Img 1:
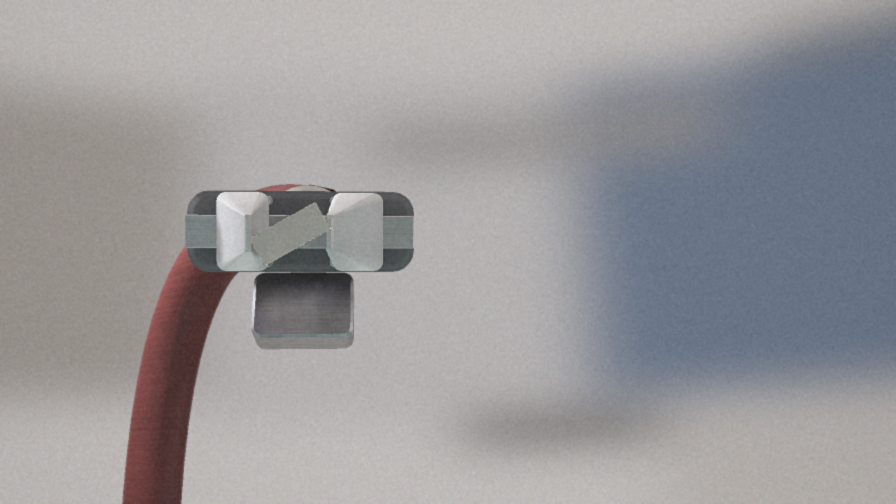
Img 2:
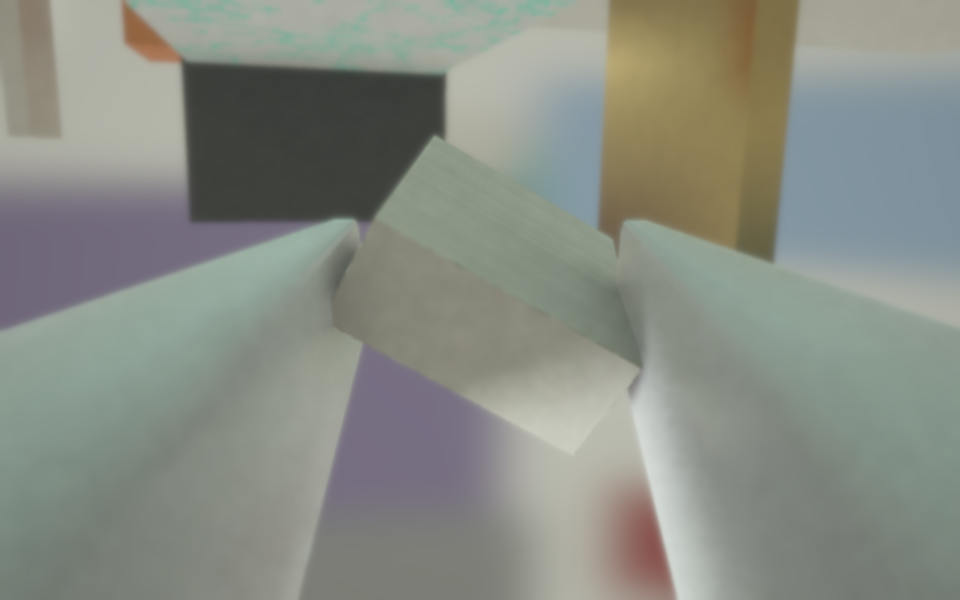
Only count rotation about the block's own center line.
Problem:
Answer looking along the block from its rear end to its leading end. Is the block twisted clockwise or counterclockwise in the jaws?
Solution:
Clockwise
